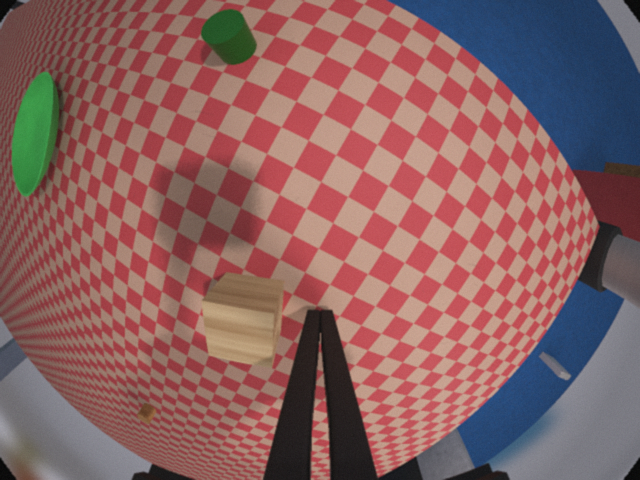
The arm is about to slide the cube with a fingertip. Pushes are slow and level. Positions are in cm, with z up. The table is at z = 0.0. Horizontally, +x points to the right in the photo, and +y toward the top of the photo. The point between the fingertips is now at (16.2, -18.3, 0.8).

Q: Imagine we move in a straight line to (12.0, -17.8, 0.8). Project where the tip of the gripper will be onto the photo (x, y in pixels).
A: (258, 309)

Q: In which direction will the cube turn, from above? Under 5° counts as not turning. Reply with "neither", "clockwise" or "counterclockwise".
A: neither

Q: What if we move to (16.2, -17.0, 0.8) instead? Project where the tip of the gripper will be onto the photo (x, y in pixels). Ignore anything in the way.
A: (320, 301)
